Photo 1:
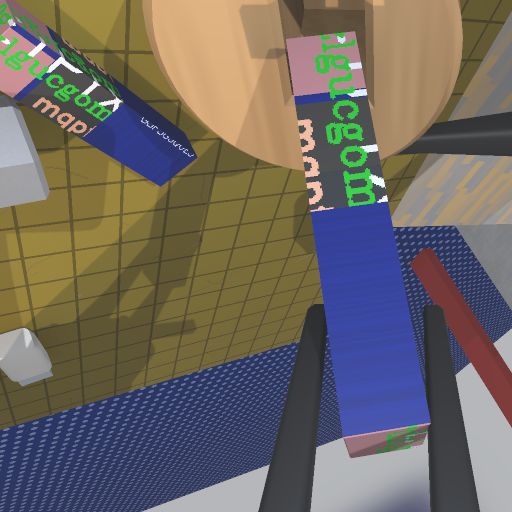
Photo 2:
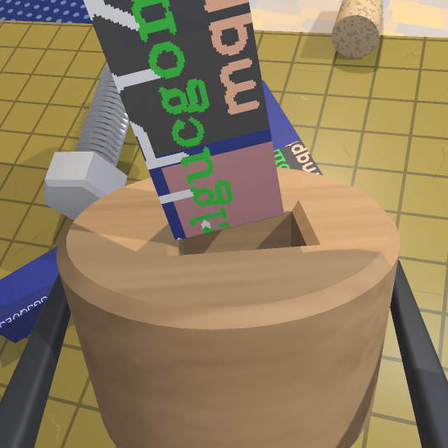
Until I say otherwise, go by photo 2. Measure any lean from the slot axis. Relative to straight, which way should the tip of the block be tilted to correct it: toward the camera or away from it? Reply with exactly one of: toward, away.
toward
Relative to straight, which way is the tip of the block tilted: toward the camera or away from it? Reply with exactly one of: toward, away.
away
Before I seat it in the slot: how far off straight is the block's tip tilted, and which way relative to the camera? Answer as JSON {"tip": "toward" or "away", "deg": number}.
{"tip": "away", "deg": 11}
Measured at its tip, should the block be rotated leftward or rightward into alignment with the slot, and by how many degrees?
Leftward, 10°
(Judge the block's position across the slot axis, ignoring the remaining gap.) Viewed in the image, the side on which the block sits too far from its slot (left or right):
Left
